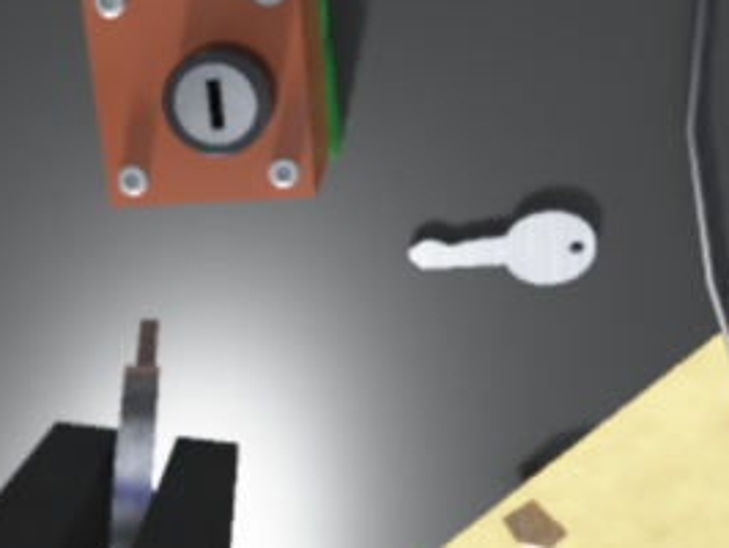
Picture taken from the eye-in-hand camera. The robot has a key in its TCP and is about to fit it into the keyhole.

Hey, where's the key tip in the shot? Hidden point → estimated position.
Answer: (148, 344)
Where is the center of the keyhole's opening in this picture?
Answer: (215, 104)
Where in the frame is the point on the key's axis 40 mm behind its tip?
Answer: (132, 529)
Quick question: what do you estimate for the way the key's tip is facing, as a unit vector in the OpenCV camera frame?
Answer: [-0.15, -0.26, 0.96]
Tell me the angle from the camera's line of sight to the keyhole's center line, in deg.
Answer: 16°
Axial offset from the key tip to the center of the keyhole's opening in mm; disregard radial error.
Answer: 72.2 mm
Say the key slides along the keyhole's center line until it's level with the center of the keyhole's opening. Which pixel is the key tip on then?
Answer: (245, 179)
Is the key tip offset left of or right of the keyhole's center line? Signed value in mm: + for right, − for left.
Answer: 4.9
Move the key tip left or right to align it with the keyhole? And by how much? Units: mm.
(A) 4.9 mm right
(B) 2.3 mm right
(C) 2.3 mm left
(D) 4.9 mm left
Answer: D
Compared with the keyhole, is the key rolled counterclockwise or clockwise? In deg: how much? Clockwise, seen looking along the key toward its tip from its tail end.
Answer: Clockwise, 10°
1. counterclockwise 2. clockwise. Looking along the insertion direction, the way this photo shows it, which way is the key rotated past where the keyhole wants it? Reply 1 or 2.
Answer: 2
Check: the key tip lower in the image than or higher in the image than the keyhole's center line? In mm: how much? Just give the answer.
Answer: Lower, 13.9 mm
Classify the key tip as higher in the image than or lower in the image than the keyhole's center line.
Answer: Lower
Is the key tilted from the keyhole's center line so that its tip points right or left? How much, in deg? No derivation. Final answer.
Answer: Left, 12°
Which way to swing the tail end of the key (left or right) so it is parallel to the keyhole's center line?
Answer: Left
